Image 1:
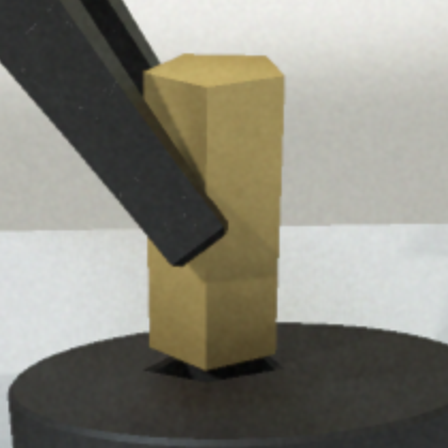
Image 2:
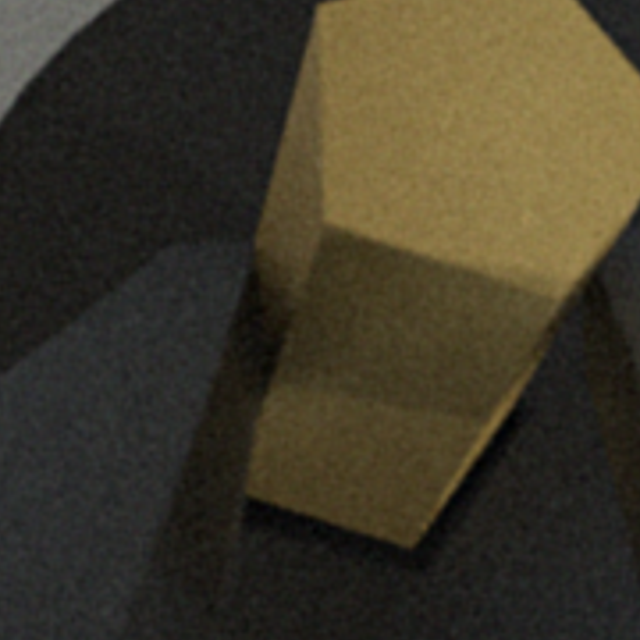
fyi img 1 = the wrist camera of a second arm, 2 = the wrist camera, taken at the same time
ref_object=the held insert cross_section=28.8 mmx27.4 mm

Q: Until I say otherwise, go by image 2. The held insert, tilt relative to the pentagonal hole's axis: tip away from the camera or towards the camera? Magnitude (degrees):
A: Towards, 3°
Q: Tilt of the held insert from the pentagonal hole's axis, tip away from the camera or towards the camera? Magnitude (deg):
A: Towards, 3°
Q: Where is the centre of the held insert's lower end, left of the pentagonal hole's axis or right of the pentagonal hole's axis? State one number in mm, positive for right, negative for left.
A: -0.4
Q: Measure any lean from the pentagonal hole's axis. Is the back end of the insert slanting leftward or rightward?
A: It slants rightward.
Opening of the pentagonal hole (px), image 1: (215, 364)
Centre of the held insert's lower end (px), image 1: (214, 341)
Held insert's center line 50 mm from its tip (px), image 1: (216, 121)
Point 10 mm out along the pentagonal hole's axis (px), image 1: (213, 321)
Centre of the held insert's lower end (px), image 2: (358, 406)
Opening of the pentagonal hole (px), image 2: (365, 420)
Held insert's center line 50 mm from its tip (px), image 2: (458, 183)
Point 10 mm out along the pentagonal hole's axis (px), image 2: (361, 392)
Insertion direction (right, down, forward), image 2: [0.01, 0.34, 0.94]
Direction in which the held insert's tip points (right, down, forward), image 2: [-0.18, 0.40, 0.90]
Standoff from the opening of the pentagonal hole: 5.1 mm
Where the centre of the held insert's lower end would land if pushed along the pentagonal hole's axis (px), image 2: (360, 421)
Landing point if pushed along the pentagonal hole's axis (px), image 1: (215, 363)
